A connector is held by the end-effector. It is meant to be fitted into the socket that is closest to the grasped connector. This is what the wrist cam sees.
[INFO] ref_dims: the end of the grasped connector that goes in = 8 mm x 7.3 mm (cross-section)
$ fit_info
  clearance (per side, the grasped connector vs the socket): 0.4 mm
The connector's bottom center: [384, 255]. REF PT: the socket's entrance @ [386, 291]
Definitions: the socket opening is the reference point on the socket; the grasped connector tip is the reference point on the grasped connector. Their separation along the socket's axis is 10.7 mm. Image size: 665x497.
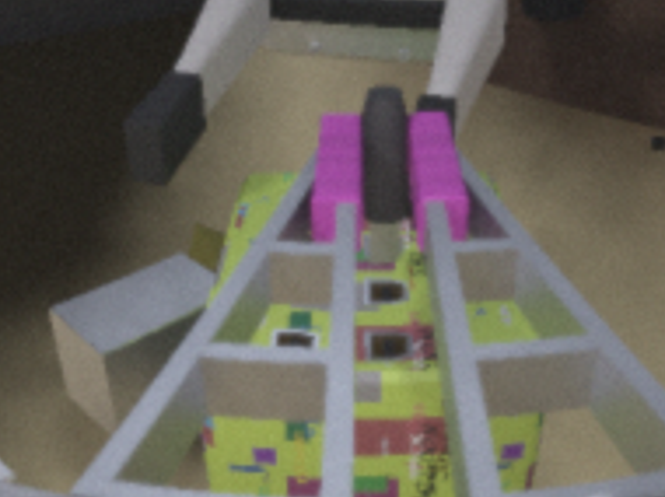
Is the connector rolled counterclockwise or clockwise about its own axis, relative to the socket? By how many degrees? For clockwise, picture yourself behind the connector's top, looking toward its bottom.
Unclear from this view: somewhere between 20° clockwise and 23° counterclockwise. I'd look again from closer, or from another side.
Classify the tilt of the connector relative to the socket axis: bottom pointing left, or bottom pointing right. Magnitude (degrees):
Right, 1°
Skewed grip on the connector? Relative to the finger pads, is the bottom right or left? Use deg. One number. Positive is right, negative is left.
+1
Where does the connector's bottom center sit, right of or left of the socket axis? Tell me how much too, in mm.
Left, 0.5 mm
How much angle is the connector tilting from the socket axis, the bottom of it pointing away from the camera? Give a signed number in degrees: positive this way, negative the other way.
-4
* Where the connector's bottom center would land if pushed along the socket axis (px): [384, 290]
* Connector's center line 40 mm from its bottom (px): [384, 100]
